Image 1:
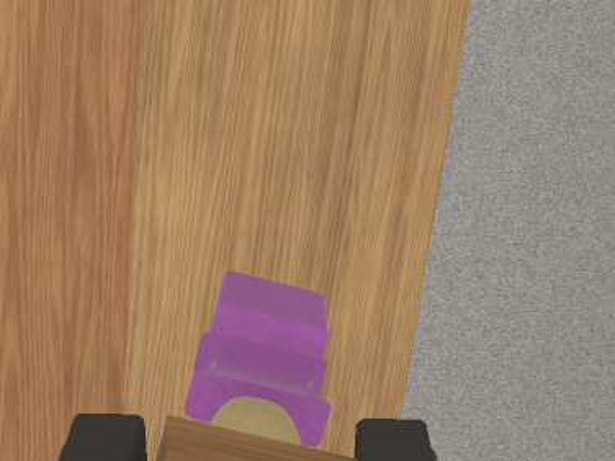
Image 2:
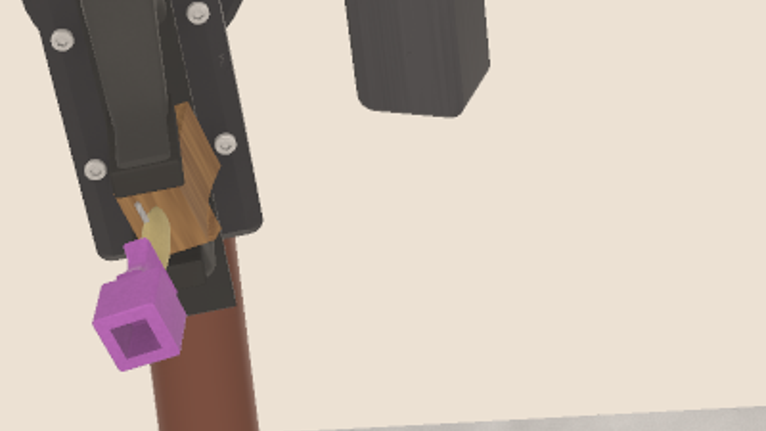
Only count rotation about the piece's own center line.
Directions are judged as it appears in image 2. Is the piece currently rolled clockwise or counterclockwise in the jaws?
Counterclockwise
